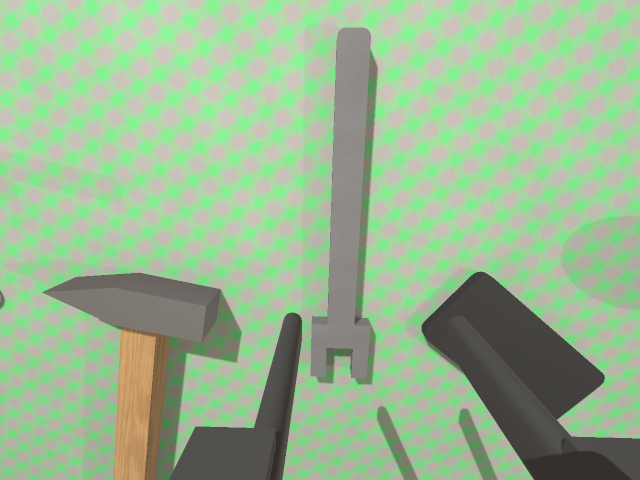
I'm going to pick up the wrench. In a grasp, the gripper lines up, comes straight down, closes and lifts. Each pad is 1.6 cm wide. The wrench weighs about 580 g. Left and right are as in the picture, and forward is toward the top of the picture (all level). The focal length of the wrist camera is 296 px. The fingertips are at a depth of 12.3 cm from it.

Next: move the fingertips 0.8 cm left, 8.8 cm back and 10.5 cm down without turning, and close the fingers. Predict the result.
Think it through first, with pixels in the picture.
Open fingertips: (303, 356) and (375, 357)
Their height above the table: 0.6 cm
Way in: clear.
The fingers overlap it by 0.6 cm from their tips.
Width at the pads: 4.5 cm
Once gripped, the pads press on it head-on.
Weight: about 580 g
Center of mass: (344, 241), 9.9 cm horizontally from the middle of where it's gripped
That's more twist than the pads can resist.
Answer: It swings in the fingers, since they grip too far from its center of mass.

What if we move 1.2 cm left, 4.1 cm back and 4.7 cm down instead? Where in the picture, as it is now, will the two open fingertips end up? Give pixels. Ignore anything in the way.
(289, 347) and (388, 349)

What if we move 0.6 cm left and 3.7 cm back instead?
(290, 403) and (424, 407)

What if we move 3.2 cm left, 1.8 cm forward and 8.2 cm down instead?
(263, 239) and (353, 240)

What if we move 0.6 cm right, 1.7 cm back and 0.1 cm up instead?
(317, 365) and (458, 368)
